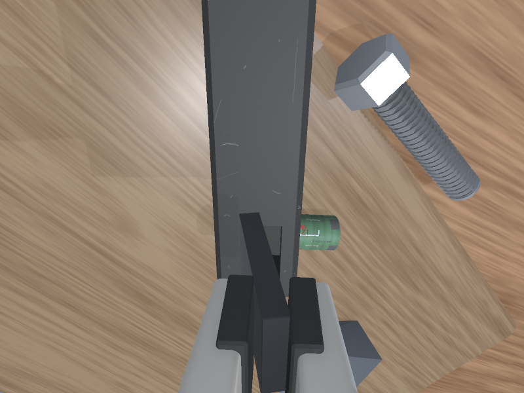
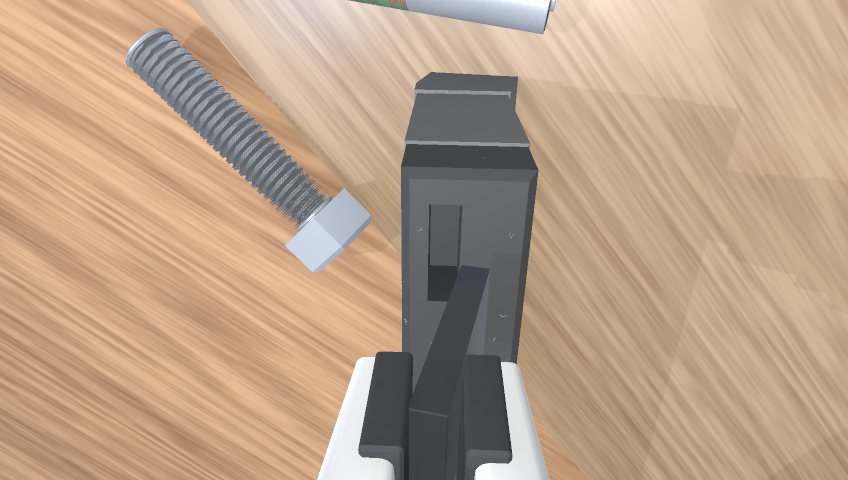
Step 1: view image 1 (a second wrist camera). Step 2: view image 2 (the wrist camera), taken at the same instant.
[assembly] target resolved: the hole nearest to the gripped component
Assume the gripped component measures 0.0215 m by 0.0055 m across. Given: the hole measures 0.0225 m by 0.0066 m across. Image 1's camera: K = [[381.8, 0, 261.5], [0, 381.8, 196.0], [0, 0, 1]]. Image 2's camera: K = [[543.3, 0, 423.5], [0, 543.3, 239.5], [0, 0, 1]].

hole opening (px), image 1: [270, 256]
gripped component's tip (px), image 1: [249, 244]
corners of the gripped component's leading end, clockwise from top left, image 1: [239, 213], [258, 211], [258, 273], [240, 275]
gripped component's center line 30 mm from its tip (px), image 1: [266, 322]
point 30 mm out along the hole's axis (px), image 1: [267, 330]
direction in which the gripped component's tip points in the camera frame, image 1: [-0.16, -0.46, 0.88]
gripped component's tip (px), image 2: [472, 312]
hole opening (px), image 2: [444, 255]
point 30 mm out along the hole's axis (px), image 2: [442, 345]
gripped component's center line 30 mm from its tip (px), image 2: [441, 420]
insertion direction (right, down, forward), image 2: [0.04, -0.45, 0.89]
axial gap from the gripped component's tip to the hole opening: 7.1 mm
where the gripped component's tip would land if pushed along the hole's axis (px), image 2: [471, 293]
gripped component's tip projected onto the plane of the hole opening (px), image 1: [250, 231]

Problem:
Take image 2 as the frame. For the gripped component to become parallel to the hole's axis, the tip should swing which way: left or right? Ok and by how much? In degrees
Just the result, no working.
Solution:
left, 11.6°

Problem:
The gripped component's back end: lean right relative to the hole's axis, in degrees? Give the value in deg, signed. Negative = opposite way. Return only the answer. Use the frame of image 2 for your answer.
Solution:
-11.6

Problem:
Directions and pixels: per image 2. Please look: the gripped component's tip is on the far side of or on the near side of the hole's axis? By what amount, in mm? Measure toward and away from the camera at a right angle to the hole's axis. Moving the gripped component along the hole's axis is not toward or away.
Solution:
far side, 9.5 mm

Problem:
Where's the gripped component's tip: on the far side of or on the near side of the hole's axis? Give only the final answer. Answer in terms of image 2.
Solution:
far side

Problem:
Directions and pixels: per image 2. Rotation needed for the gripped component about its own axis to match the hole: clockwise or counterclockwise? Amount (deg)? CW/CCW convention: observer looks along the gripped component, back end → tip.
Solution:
0.0°

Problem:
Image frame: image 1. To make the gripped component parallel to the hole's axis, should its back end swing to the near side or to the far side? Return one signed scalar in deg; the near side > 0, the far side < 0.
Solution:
-1.3
